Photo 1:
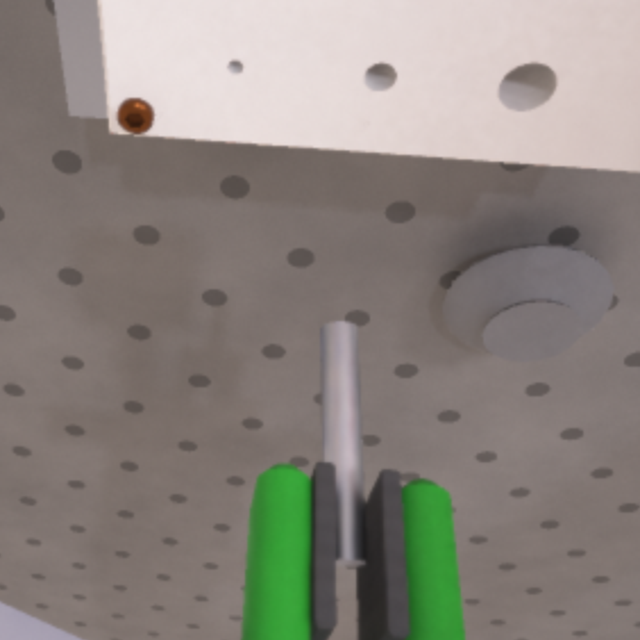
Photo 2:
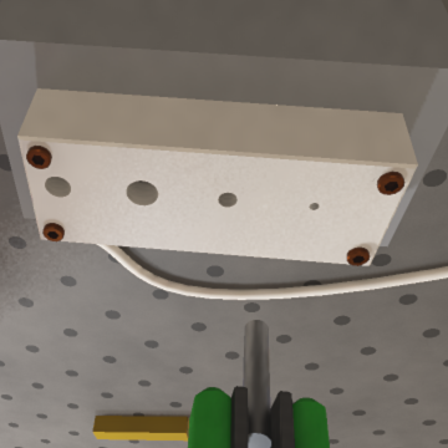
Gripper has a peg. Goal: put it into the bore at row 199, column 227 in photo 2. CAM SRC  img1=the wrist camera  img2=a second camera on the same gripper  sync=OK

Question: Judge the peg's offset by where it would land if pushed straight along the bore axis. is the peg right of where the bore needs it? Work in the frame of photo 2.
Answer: yes
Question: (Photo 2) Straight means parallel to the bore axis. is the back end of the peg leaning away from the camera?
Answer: no
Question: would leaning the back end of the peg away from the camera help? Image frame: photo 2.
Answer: yes
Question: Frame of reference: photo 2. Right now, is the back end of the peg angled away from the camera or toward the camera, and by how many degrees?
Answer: Toward the camera, 16 degrees
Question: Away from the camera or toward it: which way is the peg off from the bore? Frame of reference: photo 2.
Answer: toward
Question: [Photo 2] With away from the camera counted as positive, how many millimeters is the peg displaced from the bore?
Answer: -6.8 mm
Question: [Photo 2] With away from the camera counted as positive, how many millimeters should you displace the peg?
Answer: 6.8 mm
